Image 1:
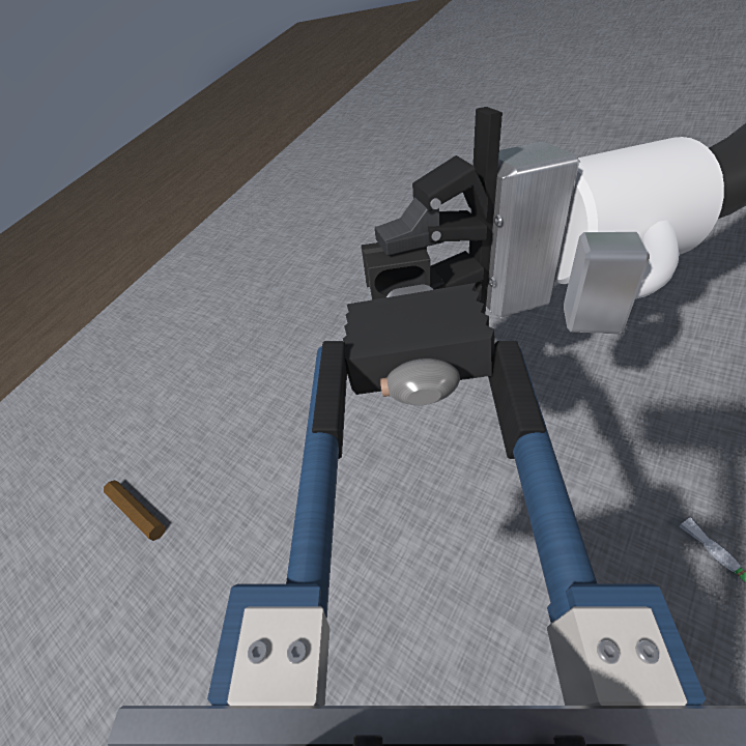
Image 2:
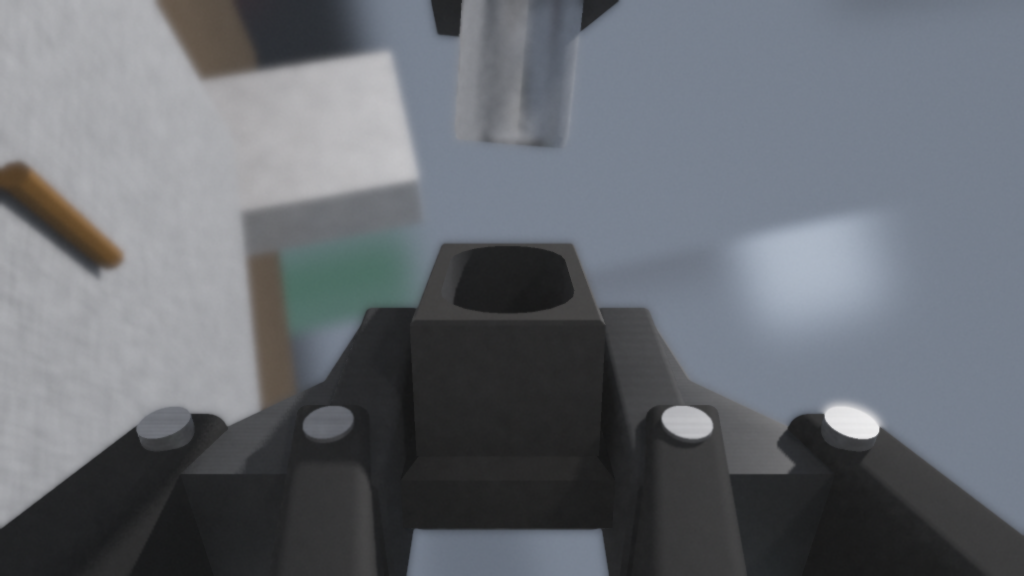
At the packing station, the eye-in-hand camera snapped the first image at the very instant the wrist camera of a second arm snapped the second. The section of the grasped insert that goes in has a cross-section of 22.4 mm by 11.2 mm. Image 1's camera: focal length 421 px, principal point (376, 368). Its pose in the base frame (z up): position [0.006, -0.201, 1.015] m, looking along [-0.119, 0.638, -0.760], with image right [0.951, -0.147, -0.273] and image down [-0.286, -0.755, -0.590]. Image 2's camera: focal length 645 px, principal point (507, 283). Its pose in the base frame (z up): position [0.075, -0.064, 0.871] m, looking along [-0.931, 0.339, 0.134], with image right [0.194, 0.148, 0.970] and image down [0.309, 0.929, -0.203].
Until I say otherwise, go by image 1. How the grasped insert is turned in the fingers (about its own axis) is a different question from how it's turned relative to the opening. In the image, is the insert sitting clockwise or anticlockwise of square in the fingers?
anticlockwise

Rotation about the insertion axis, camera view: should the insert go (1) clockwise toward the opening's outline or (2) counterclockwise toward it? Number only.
1

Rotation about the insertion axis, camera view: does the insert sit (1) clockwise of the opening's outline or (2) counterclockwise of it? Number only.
2

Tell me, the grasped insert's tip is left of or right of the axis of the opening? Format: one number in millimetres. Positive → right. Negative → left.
+2.3

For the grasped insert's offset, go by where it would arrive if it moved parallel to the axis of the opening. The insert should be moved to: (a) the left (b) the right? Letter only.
a

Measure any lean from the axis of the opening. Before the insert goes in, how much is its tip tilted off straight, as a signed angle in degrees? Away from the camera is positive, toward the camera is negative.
+6°

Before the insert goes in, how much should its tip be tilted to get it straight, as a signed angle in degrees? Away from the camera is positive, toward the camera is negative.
-6°
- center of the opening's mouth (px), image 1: (400, 280)
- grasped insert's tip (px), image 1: (410, 297)
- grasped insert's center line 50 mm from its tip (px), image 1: (419, 361)
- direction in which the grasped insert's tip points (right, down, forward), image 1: [0.00, -0.60, 0.80]
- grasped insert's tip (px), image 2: (506, 143)
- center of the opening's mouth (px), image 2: (507, 274)
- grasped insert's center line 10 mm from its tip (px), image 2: (514, 43)
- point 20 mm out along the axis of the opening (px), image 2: (507, 94)
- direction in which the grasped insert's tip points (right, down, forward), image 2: [-0.08, 0.97, 0.22]
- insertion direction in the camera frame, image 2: [0.00, 0.95, 0.32]
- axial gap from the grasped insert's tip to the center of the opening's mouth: 15.2 mm
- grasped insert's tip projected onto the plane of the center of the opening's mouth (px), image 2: (506, 280)
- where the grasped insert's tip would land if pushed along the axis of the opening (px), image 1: (405, 280)

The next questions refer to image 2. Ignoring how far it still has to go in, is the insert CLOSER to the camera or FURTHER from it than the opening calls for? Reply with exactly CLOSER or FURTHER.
CLOSER

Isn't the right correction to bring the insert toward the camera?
No
